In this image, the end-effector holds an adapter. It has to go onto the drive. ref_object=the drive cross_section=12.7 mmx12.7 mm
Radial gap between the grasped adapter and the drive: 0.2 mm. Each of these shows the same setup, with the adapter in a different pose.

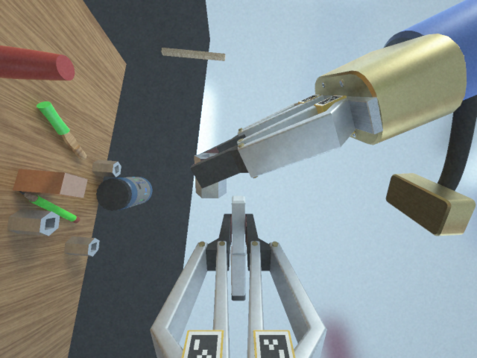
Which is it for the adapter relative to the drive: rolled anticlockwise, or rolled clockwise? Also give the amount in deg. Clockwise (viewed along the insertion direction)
27 degrees clockwise
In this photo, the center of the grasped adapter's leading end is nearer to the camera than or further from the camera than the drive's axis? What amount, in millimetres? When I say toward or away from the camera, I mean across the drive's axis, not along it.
8 mm further
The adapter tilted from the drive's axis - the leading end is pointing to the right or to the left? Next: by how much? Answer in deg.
2 degrees left
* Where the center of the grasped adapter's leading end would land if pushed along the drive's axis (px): (211, 194)
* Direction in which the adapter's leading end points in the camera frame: [-0.03, 0.95, 0.32]

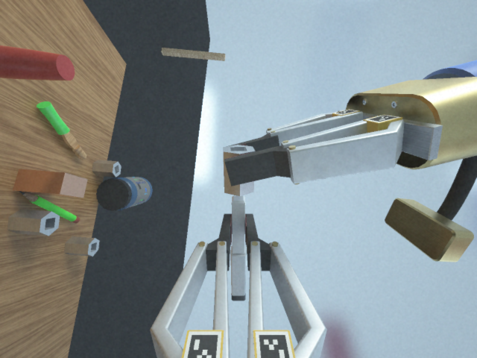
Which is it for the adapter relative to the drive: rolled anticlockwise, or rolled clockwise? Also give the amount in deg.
5 degrees anticlockwise
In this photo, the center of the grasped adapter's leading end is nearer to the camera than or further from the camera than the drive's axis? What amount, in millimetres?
4 mm nearer
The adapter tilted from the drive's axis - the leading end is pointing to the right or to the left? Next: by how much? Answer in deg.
0 degrees
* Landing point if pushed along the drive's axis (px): (238, 200)
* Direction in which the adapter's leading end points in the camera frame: [0.00, 0.92, 0.39]

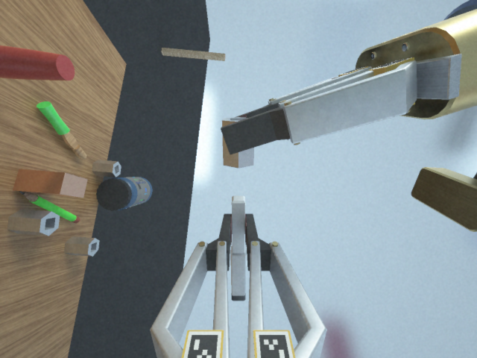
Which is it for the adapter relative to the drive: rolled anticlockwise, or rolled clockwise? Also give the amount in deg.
0 degrees
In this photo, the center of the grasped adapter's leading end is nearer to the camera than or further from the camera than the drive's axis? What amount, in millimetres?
0 mm
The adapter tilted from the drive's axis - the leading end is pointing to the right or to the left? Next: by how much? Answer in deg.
0 degrees
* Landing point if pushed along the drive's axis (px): (238, 198)
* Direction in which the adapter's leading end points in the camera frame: [0.00, 0.92, 0.39]

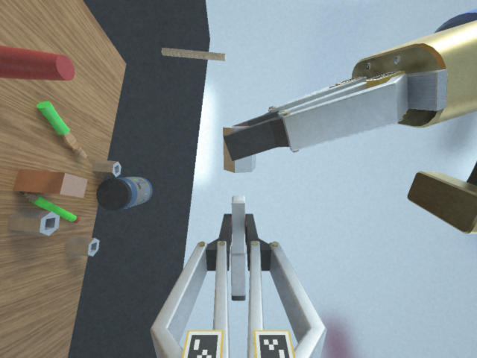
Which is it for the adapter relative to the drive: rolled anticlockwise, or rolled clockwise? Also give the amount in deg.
18 degrees clockwise
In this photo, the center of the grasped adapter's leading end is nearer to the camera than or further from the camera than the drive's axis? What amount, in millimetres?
3 mm further
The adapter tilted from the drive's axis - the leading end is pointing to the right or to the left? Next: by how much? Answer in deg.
0 degrees
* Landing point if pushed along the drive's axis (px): (239, 196)
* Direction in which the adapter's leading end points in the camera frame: [0.00, 0.96, 0.29]

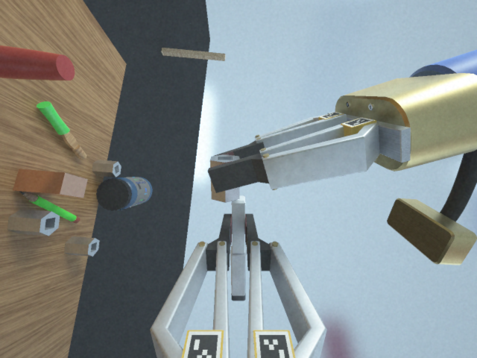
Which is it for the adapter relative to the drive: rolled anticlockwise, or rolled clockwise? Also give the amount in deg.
3 degrees anticlockwise
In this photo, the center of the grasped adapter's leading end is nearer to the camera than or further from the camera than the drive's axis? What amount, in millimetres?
2 mm further
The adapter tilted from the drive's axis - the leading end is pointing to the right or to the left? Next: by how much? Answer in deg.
1 degree left
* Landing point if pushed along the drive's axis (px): (225, 197)
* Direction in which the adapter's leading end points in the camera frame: [-0.01, 0.94, 0.33]
